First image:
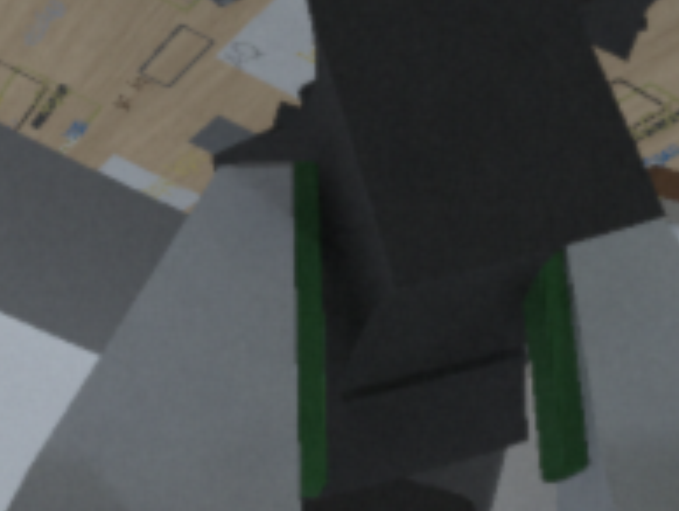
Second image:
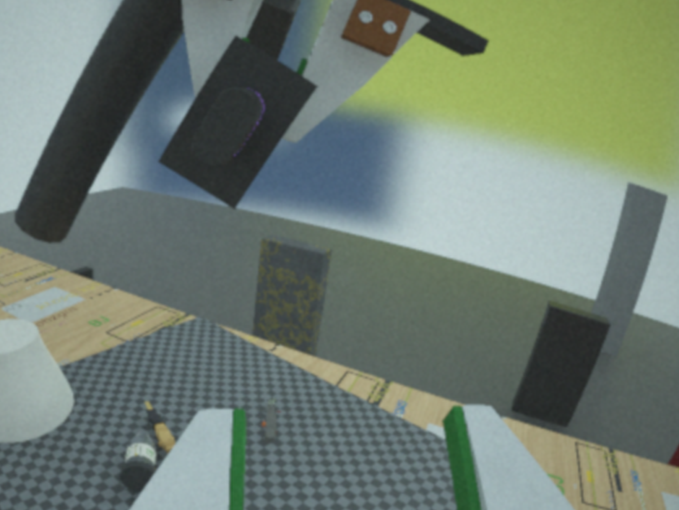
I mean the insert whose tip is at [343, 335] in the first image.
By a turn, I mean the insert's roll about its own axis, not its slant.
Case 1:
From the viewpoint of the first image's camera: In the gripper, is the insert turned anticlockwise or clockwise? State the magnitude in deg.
13 deg anticlockwise
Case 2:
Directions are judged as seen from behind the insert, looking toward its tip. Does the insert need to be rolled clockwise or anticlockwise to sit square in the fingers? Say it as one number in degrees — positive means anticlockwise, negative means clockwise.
-13
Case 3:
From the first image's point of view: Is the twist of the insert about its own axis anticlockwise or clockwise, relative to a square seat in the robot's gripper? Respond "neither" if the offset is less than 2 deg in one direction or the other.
Anticlockwise
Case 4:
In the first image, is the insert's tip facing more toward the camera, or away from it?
Away
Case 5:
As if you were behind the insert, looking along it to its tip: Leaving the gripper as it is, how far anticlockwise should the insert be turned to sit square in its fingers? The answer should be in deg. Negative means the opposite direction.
-13
